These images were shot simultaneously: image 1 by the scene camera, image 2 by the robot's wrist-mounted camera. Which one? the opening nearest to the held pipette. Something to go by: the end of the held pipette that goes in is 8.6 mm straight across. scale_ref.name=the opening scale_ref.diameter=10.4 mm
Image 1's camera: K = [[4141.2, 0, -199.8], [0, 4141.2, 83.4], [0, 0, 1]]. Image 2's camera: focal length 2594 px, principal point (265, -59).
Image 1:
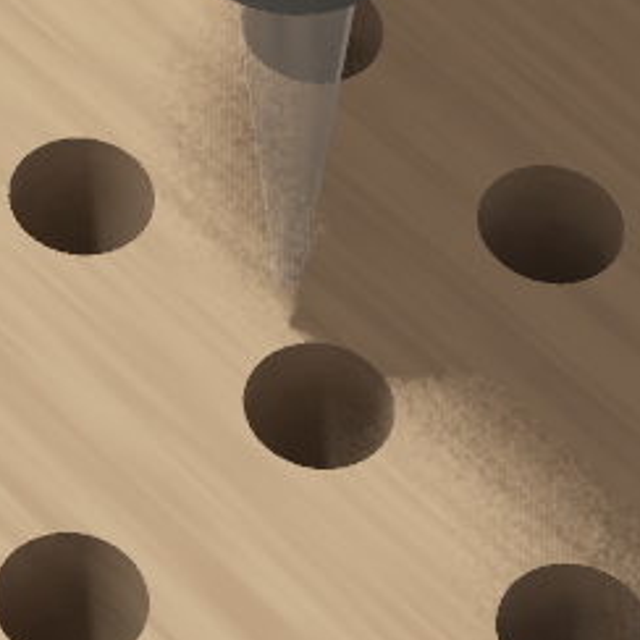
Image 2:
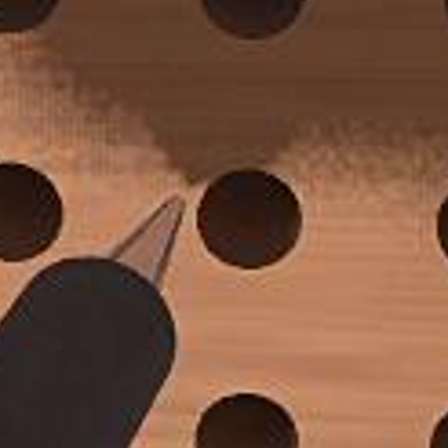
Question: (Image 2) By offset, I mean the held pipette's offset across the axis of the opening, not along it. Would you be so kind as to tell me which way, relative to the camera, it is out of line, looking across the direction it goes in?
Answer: Toward the camera

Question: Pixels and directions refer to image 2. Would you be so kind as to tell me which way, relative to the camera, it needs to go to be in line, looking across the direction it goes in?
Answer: Away from the camera

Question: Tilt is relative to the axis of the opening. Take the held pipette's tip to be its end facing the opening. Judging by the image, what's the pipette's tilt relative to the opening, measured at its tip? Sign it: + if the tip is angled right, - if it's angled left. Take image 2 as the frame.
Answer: 7°

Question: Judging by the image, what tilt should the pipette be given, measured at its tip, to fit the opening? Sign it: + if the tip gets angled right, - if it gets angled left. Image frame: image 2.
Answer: -7°

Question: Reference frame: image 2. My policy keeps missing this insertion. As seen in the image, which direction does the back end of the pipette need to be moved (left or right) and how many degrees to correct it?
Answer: Right, 7 degrees

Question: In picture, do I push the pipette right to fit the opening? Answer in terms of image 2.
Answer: Yes

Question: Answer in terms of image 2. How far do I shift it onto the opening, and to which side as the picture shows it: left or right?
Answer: 7 mm to the right

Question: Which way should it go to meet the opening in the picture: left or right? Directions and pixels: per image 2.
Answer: Right
